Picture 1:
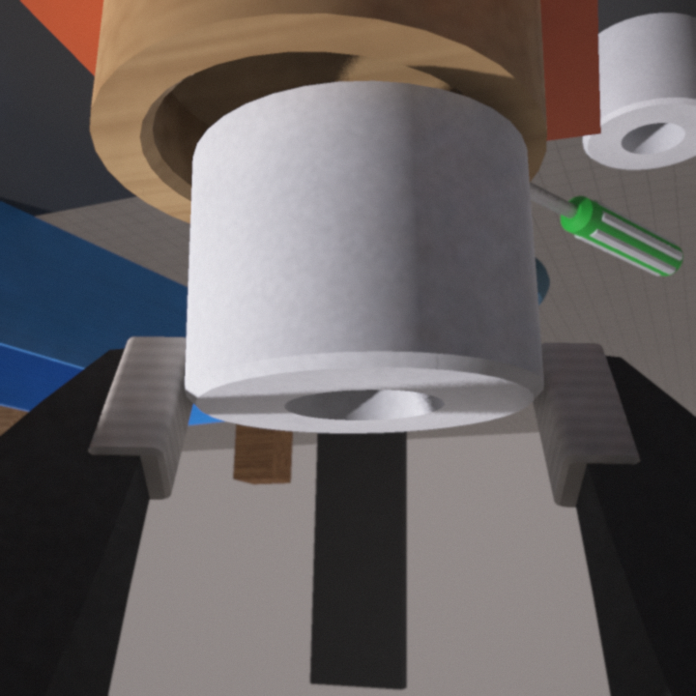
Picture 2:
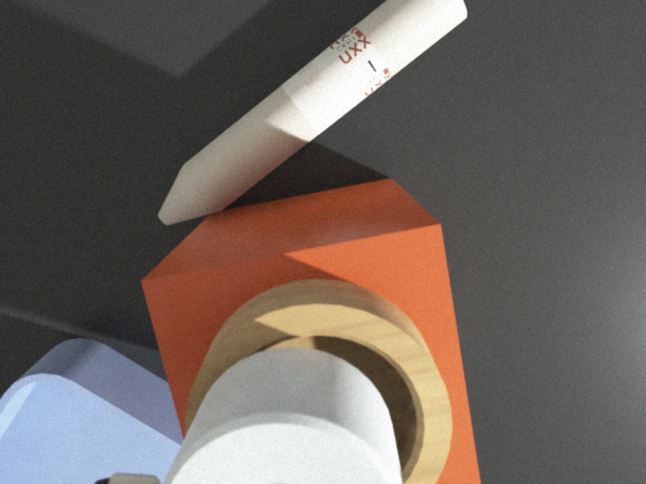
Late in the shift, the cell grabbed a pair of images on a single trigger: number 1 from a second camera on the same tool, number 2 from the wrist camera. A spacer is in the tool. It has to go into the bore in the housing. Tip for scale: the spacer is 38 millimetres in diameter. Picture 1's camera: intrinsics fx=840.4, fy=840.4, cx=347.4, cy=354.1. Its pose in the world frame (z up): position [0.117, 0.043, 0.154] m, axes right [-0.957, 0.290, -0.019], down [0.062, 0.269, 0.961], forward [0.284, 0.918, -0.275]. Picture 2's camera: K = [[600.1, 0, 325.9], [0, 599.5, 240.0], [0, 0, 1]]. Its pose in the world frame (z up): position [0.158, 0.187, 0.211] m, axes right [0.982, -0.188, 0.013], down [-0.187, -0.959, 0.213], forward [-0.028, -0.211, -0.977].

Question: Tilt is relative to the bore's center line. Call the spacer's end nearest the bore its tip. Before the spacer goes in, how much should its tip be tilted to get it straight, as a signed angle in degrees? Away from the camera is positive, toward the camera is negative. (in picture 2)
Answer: -2°
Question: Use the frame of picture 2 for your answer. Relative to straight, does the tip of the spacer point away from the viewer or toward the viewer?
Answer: away
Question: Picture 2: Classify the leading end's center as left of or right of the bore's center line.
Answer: Left
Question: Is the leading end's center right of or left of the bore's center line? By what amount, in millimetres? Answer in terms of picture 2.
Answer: Left, 5 mm
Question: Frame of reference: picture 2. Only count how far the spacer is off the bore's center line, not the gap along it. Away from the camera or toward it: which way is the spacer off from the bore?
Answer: away
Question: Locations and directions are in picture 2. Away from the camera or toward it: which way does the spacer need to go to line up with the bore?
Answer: toward
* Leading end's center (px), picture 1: (359, 173)
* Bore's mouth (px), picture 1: (320, 160)
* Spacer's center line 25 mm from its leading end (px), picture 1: (363, 385)
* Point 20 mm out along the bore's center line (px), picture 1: (315, 322)
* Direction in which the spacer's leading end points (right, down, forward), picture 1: [-0.01, -0.97, 0.25]
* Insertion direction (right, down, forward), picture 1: [0.02, -0.96, 0.28]
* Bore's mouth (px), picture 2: (318, 431)
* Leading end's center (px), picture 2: (293, 440)
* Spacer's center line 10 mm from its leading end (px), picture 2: (289, 470)
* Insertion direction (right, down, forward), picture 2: [-0.01, -0.21, 0.98]
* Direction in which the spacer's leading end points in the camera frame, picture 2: [0.02, -0.18, 0.98]
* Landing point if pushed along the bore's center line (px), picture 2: (294, 434)
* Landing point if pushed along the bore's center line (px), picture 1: (360, 156)
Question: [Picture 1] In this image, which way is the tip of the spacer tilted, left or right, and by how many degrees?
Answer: Left, 2 degrees
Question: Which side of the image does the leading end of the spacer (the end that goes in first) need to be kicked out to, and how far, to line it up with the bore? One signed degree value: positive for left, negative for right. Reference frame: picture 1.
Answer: -2°
